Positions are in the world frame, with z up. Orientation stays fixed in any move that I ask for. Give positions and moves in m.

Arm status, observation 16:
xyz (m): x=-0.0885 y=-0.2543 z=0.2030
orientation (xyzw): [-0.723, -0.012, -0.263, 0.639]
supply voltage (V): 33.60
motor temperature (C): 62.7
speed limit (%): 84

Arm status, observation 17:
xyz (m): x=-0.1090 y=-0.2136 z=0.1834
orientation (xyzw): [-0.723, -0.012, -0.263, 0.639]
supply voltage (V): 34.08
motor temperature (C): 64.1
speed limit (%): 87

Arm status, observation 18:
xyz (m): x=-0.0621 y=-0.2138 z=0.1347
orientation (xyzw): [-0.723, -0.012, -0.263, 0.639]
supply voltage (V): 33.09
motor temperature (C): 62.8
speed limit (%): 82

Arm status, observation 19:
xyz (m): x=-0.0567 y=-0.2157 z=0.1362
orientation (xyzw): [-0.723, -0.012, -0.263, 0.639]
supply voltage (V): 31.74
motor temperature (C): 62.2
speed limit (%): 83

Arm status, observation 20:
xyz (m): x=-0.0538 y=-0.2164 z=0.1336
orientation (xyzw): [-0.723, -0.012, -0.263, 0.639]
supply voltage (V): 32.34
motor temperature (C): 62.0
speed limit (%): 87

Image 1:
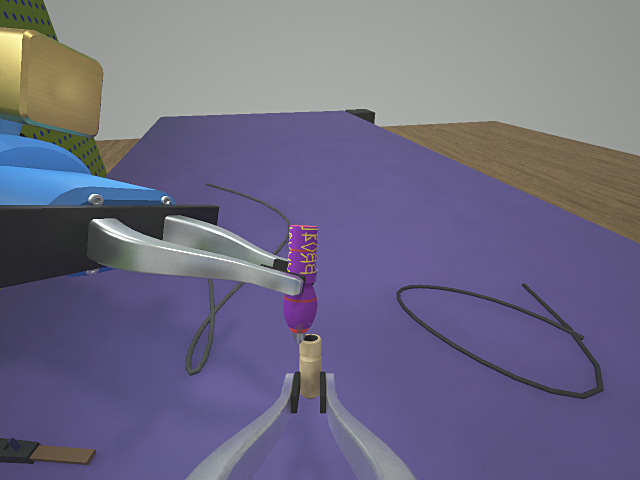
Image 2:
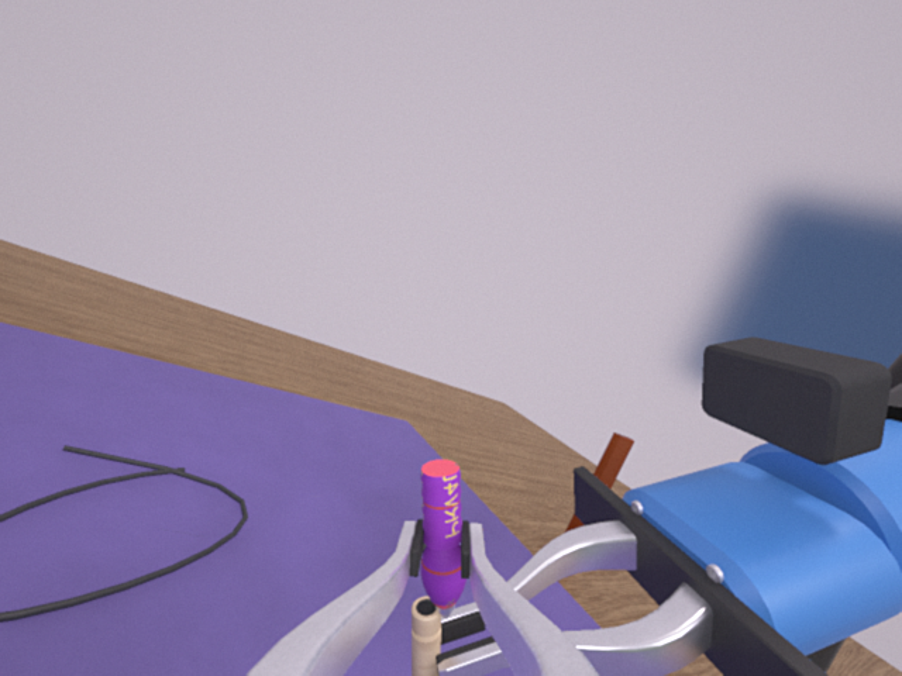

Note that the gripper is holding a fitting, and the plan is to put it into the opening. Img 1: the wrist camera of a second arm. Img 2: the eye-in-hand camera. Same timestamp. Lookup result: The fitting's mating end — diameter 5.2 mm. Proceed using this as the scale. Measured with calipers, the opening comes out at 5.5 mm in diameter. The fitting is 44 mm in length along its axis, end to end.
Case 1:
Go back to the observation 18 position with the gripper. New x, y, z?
x=-0.0621 y=-0.2138 z=0.1347
